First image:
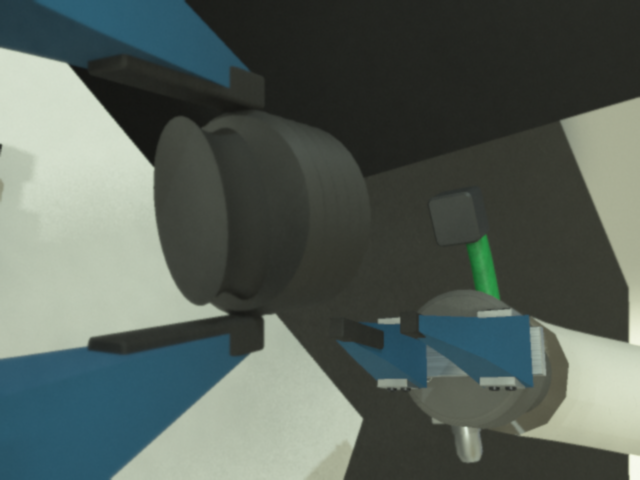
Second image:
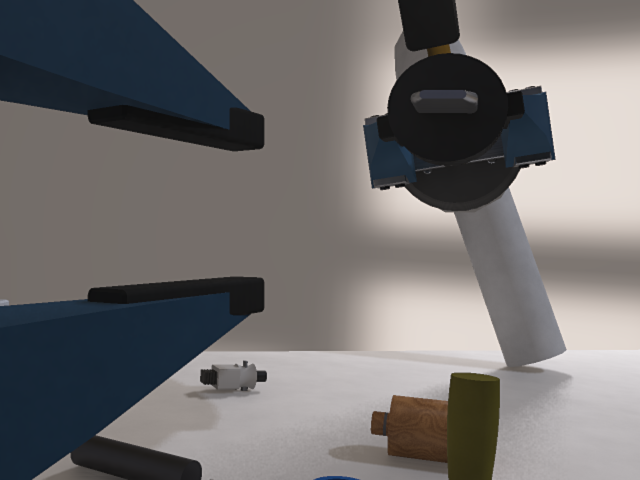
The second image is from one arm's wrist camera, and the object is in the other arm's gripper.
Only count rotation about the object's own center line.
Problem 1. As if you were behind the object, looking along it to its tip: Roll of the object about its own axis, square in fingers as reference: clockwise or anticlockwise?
anticlockwise

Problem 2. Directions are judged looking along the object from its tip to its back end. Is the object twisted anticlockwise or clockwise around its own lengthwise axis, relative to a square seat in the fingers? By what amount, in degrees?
clockwise, 10.8°

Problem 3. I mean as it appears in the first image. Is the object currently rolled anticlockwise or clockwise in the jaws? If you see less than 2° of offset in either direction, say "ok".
anticlockwise

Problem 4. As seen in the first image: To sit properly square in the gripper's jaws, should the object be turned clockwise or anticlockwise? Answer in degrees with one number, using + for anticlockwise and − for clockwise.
-10.8

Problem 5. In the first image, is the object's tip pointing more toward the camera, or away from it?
away
